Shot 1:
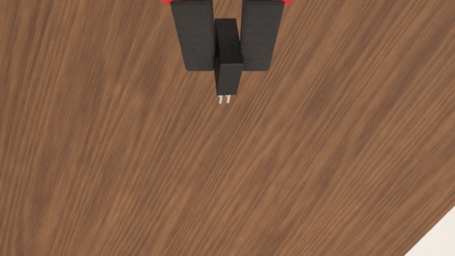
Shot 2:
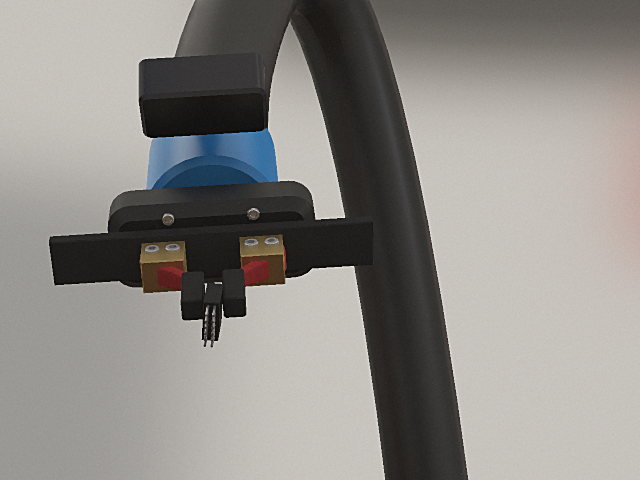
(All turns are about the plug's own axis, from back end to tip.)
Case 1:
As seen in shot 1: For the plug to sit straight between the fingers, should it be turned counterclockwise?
No
